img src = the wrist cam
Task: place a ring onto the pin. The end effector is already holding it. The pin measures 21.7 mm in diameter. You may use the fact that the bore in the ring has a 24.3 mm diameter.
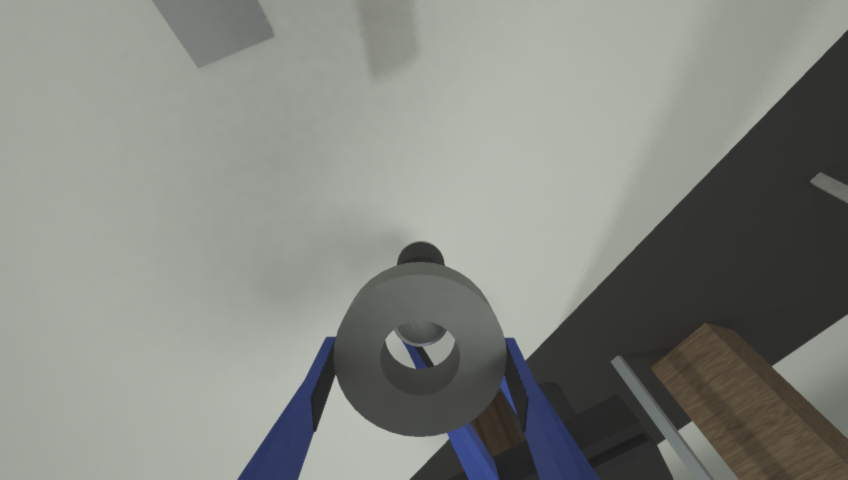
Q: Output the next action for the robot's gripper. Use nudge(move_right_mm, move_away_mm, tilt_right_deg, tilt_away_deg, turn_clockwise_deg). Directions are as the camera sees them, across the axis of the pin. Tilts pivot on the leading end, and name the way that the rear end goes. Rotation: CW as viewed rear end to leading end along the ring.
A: nudge(0.0, -2.8, 0, 0, 0)
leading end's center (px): [420, 336]
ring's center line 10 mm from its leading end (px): [420, 348]
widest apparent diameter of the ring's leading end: 152 px
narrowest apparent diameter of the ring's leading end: 143 px
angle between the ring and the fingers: 6°
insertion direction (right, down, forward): [-0.01, -0.16, 0.99]
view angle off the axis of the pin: 21°
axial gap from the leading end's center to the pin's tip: 7.4 mm
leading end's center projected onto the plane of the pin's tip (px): [420, 328]
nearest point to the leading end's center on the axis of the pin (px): [420, 328]
